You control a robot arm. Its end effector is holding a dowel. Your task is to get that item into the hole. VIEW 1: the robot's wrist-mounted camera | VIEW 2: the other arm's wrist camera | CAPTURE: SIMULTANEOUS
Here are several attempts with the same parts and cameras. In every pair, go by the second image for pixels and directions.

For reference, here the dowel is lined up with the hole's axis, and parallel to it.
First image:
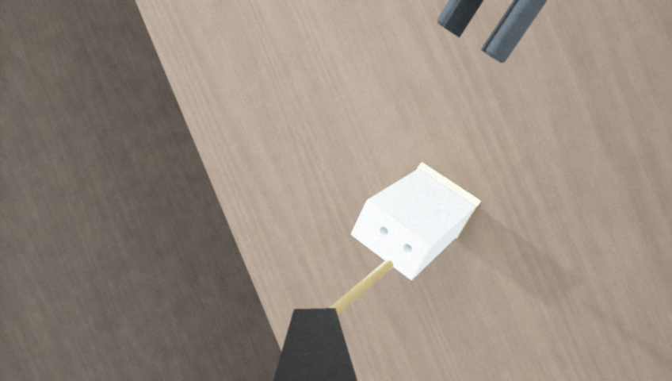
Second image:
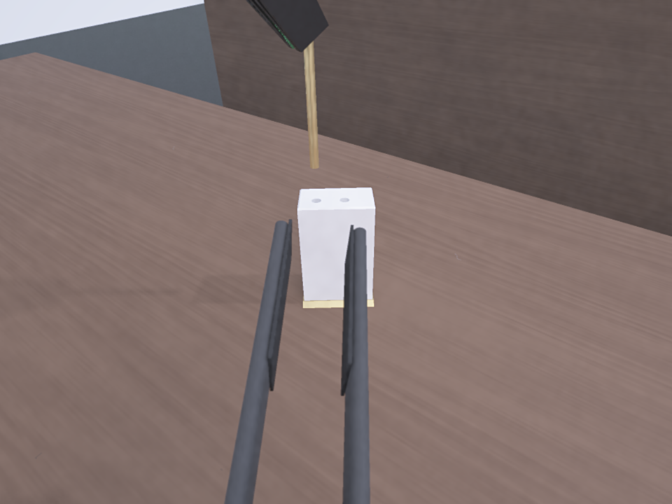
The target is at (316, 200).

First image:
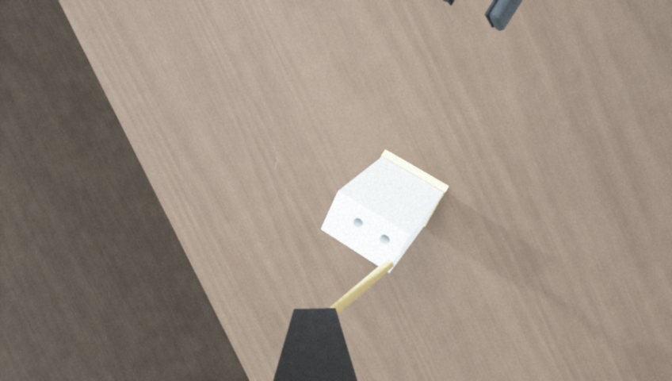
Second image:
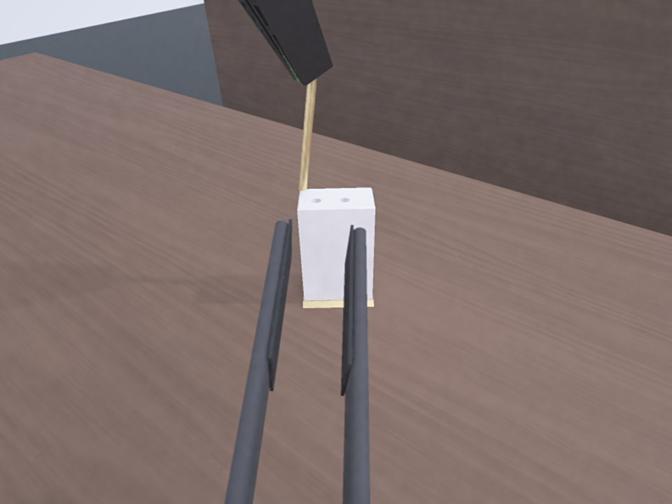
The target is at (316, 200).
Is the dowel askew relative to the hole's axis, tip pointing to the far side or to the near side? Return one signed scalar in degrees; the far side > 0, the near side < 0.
-3
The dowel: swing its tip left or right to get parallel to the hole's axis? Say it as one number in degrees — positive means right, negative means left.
8
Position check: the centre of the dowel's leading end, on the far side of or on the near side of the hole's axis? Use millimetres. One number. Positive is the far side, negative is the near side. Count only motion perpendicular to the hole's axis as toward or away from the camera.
8
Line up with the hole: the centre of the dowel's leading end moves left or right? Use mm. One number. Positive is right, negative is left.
6

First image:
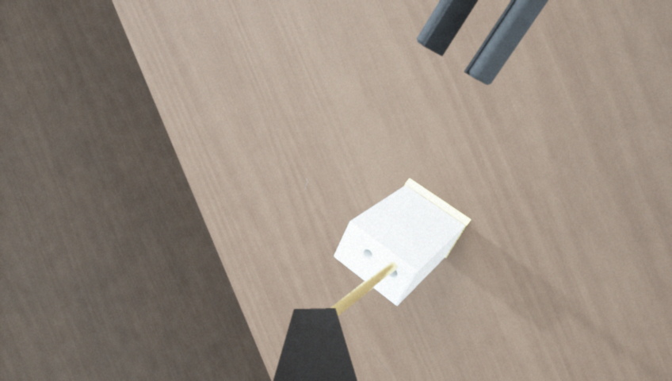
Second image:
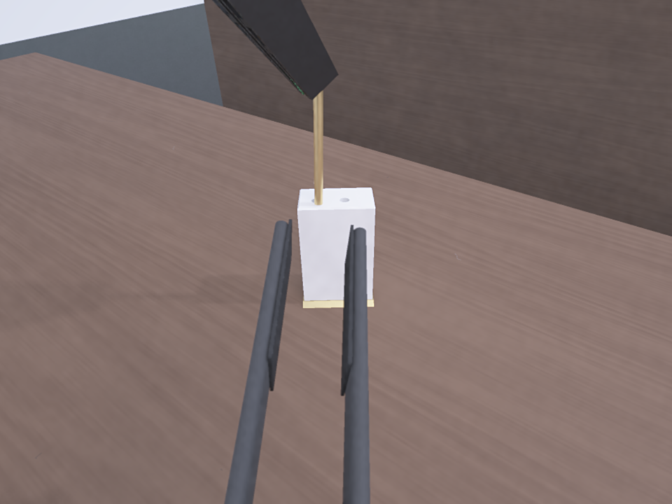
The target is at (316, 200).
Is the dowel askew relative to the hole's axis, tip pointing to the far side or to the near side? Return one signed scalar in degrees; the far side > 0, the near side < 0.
-1
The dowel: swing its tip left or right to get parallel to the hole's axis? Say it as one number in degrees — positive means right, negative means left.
2
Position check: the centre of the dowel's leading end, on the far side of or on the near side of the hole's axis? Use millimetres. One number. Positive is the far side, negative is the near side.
-4
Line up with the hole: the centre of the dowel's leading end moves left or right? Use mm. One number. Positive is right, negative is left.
-1

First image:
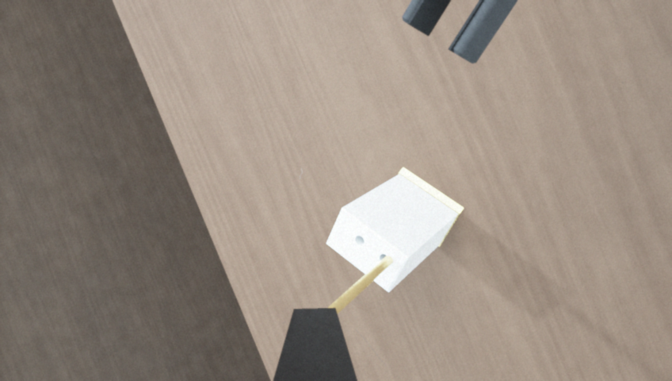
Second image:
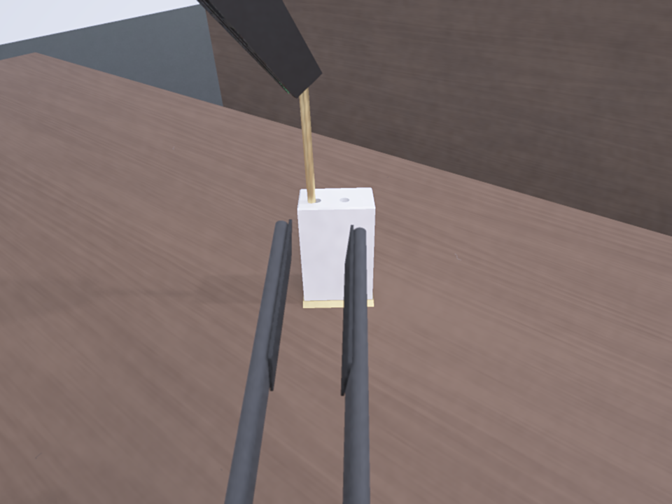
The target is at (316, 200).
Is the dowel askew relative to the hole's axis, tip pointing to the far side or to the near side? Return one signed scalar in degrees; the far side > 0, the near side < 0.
-2
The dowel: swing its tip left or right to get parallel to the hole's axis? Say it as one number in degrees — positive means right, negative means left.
-1
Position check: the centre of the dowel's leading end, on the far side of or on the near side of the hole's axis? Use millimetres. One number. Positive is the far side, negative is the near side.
-1
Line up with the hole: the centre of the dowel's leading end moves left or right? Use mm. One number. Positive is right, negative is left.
2
